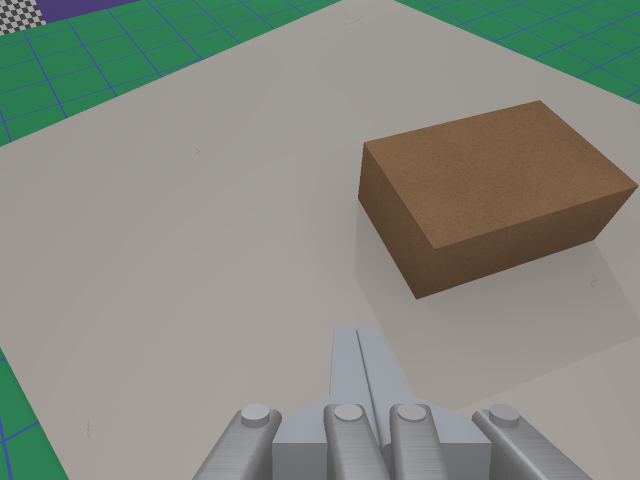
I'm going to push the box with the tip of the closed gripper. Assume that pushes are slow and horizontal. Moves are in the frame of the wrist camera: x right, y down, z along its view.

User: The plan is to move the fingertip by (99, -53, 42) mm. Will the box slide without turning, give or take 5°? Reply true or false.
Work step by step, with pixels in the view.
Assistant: The push goes from (355, 359) to (619, 182).
In the view, it goes mostly right.
The center of mass is at (482, 192). Projected to the push's height, it's at (491, 171).
The push's line passes below the center of mass.
Pushing right, below the center of mass, turns it counterclockwise.
Answer: false

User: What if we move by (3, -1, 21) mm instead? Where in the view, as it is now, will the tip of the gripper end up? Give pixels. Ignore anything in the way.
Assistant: (359, 336)

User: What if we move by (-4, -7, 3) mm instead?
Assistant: (340, 331)

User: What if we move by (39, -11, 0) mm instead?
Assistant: (503, 317)
